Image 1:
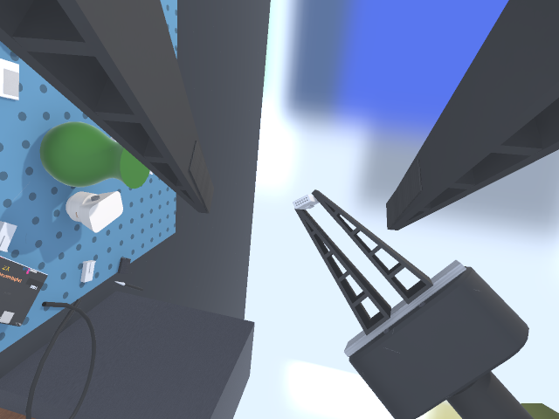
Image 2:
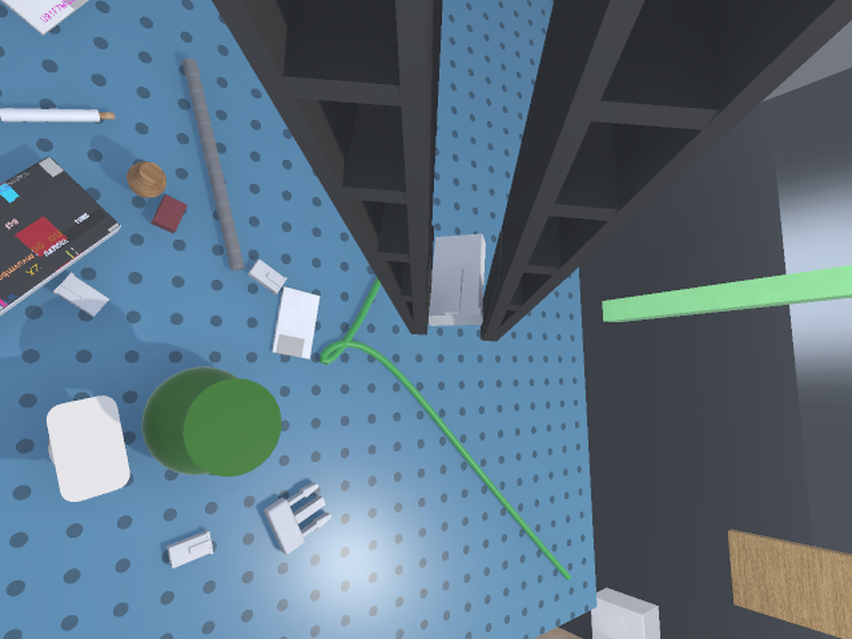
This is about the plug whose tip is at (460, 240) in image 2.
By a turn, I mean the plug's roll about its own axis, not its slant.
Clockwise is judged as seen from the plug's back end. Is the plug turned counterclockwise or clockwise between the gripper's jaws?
Counterclockwise
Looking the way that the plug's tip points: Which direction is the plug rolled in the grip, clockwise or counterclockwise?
Counterclockwise
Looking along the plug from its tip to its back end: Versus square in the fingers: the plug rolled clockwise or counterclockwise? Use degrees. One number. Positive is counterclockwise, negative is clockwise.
-16
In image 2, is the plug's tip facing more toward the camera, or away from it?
Away
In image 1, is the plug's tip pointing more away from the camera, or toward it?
Toward
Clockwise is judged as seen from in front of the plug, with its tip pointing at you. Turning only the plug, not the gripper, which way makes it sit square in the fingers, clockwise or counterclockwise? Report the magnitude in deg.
16° counterclockwise
